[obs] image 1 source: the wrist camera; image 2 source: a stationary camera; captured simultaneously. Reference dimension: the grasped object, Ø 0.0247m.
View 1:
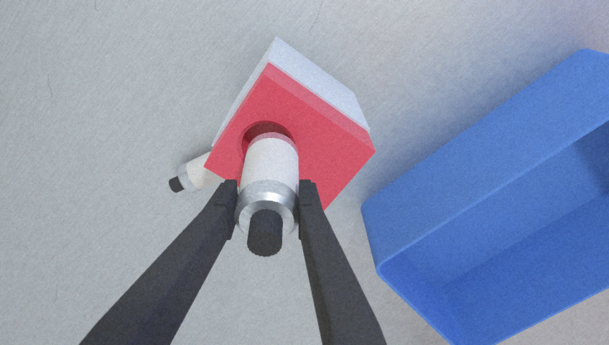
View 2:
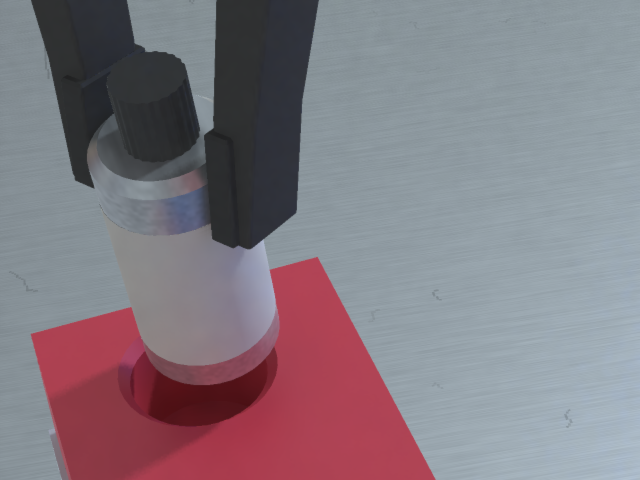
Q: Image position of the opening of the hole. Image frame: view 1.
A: (266, 148)

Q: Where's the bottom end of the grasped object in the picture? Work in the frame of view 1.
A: (272, 152)

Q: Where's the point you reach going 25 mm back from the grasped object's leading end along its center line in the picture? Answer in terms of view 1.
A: (270, 183)

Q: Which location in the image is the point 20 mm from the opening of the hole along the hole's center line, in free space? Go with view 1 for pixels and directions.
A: (262, 166)

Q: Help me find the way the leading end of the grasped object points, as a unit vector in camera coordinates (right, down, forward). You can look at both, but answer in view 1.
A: [-0.02, -0.56, 0.83]

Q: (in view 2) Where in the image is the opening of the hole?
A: (197, 367)

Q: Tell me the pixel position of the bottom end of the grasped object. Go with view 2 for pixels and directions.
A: (213, 338)

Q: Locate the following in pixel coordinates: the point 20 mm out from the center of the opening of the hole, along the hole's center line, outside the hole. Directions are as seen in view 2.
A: (185, 287)

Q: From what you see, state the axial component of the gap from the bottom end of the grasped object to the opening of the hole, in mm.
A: 8

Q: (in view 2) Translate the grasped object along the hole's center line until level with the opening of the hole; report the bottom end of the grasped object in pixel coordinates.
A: (218, 371)

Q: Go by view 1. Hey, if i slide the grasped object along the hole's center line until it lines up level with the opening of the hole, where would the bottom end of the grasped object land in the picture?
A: (273, 145)

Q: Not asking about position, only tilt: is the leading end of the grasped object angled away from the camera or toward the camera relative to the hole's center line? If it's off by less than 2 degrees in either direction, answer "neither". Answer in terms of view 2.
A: away

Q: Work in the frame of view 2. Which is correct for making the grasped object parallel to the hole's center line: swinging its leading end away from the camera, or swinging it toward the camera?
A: toward

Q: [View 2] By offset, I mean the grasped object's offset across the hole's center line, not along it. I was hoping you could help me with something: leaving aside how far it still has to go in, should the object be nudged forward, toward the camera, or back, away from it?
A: back

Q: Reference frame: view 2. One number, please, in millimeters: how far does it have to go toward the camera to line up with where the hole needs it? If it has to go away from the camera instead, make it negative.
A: -2 mm

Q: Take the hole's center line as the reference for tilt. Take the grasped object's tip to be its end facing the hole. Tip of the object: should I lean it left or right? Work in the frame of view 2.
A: Left.

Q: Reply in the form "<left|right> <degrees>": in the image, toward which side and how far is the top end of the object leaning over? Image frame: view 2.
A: left 4

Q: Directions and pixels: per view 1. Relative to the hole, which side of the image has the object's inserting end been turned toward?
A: Left
